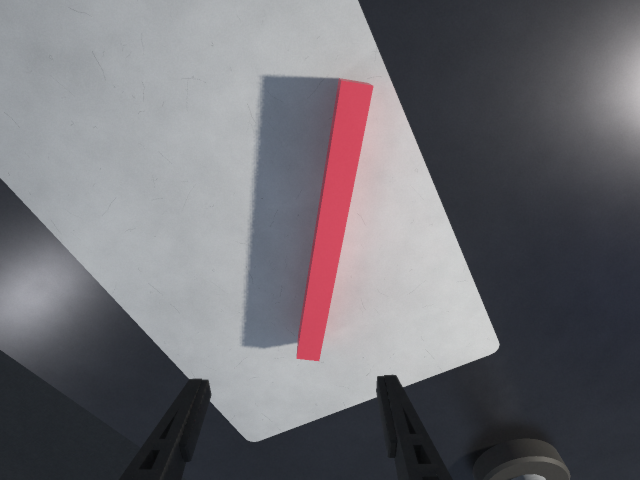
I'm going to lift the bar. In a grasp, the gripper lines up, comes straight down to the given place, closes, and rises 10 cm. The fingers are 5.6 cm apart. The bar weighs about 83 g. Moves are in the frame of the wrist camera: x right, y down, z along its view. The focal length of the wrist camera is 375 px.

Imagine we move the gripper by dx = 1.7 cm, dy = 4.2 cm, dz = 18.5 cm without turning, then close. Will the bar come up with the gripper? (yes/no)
no
